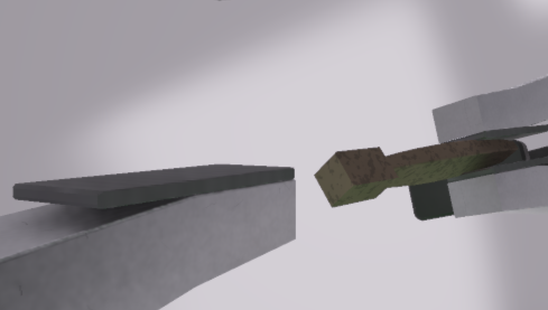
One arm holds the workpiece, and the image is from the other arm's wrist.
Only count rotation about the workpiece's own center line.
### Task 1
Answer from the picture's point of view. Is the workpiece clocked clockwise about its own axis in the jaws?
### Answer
No

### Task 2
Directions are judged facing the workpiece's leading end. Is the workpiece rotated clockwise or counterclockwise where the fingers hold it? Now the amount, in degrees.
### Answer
Counterclockwise, 24°
